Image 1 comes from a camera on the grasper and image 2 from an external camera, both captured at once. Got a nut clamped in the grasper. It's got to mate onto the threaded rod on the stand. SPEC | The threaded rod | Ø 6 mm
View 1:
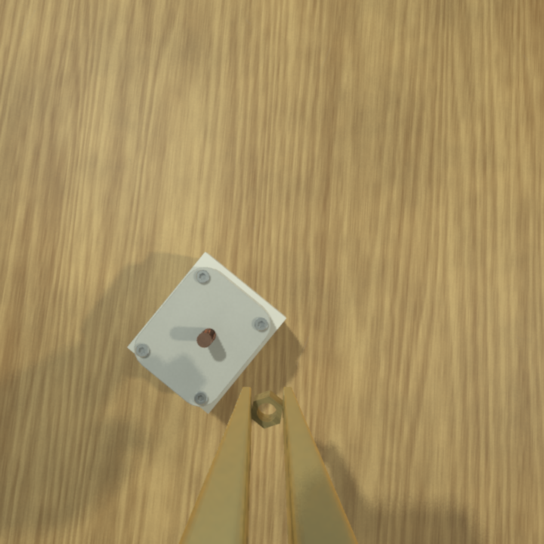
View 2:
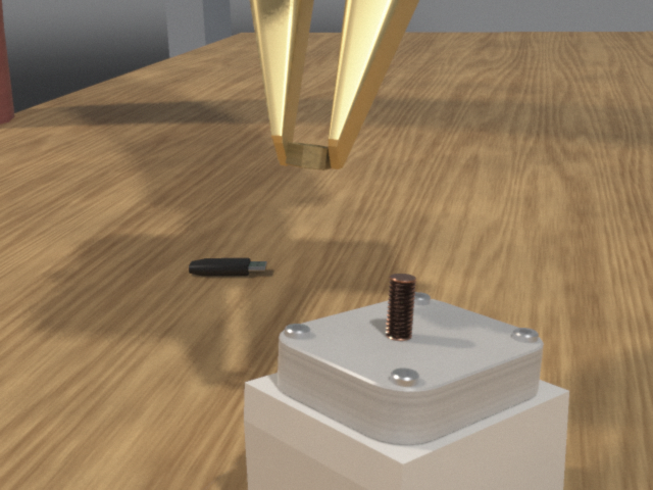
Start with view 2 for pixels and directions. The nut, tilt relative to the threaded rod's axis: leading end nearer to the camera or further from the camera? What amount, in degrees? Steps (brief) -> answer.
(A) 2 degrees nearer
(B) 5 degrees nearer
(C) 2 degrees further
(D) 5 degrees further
If it were straight, the nut would be seen about 80° from end-on
It's seen about 85° from end-on
Its back end leans 85 - 80 = 5° further from the camera, so its leading end points nearer to the camera
Answer: B

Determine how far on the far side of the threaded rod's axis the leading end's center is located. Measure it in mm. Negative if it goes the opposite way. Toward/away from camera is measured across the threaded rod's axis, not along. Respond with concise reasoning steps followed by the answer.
View 2: leading end at (308,167), threaded rod at (403,276)
View 1: leading end at (267,405), threaded rod at (204,340)
Let g be the gap along the axis, d the offset away from view 2's camera, and s the offset to the right in view 2
s ≈ -22.6 mm
In view 2 it looks 23.9 mm out along the axis: 0.96 g + 0.28 d + 0.02 s = 23.9
In view 1 it looks 30.4 mm across the axis (right is positive): 0.77 d - 0.64 s = 30.4
Solving: g = 19.3 mm, d = 20.7 mm
Answer: +20.7

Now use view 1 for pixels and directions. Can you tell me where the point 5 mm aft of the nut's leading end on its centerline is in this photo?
(266,412)

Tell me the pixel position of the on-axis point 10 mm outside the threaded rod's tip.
(199,345)

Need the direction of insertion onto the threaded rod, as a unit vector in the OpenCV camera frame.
[0.00, 0.01, 1.00]

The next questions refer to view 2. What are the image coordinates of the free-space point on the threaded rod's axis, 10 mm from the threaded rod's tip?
(406,232)

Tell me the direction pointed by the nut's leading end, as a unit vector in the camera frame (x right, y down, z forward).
[-0.13, 0.98, 0.16]

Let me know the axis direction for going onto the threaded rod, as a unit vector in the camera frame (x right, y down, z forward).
[-0.05, 0.97, 0.25]

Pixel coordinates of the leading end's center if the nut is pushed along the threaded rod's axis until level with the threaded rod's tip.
(304,246)

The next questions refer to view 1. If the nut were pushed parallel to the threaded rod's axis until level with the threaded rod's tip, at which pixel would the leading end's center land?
(267,388)

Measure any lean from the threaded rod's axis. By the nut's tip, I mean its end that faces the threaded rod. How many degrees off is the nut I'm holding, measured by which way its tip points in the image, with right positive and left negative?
4°

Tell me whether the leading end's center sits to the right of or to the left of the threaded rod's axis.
Right
